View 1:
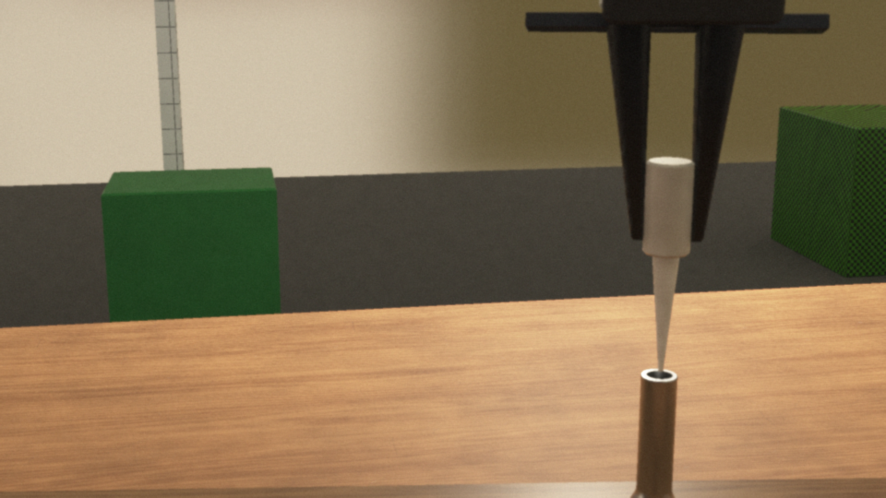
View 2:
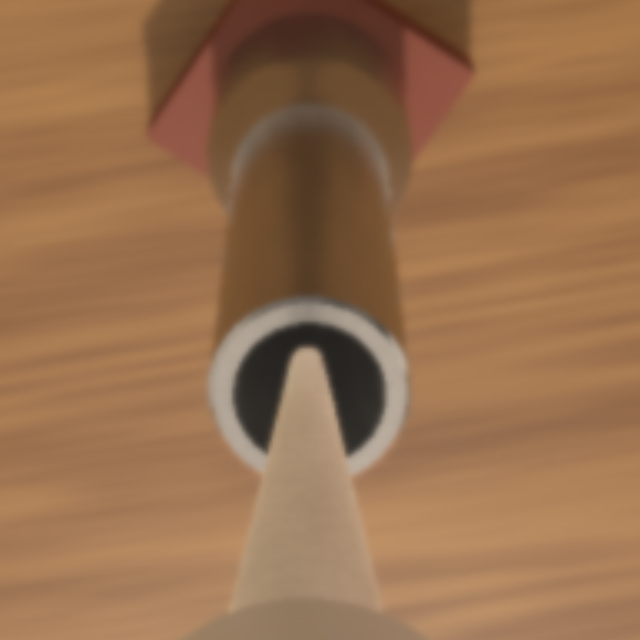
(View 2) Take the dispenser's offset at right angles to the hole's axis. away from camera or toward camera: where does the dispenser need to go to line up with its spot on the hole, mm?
away from camera, 3.8 mm
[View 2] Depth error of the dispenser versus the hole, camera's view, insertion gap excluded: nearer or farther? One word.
nearer
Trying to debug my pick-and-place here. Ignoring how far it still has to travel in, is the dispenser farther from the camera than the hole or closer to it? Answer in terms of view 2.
Closer
